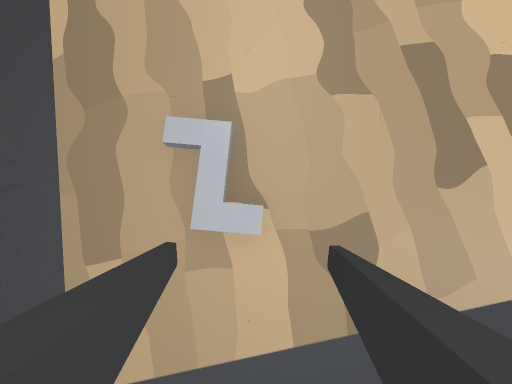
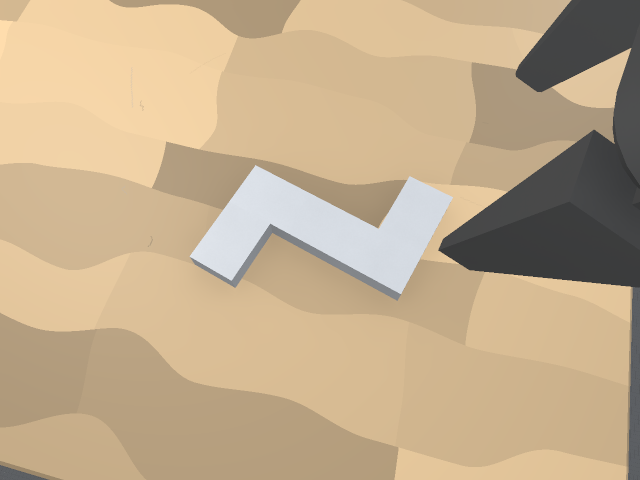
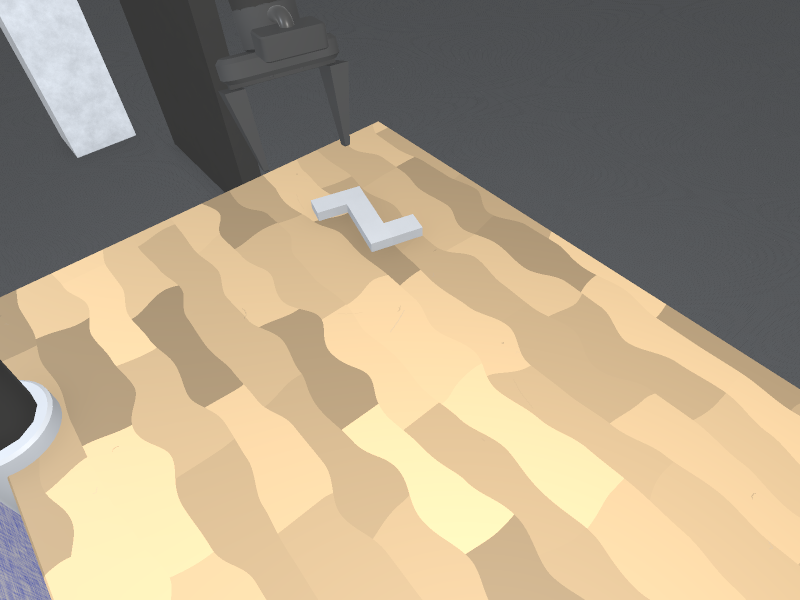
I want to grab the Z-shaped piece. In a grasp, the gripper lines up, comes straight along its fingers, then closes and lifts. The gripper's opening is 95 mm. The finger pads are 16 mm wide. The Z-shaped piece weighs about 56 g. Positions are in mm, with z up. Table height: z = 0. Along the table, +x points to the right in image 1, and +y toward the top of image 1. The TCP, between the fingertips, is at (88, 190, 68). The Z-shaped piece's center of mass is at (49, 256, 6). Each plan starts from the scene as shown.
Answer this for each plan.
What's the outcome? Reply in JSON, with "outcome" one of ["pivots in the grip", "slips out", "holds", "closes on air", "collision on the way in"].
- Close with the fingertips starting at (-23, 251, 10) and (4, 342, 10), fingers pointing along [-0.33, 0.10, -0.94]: {"outcome": "slips out"}
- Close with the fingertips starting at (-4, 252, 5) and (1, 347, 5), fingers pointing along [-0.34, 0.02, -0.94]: {"outcome": "holds"}
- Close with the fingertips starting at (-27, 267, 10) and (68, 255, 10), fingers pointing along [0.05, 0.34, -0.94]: {"outcome": "holds"}
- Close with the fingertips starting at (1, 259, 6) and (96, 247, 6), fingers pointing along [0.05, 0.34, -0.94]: {"outcome": "holds"}
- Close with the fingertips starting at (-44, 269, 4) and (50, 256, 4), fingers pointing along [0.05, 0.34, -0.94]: {"outcome": "collision on the way in"}
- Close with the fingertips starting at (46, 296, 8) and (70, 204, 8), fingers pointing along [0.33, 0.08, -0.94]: {"outcome": "collision on the way in"}
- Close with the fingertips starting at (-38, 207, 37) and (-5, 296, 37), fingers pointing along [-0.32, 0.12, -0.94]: {"outcome": "closes on air"}
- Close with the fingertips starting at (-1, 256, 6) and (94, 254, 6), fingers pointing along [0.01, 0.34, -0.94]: {"outcome": "holds"}
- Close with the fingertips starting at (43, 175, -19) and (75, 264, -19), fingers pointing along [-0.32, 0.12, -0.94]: {"outcome": "collision on the way in"}
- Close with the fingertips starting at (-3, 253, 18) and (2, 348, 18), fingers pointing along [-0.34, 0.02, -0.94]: {"outcome": "closes on air"}
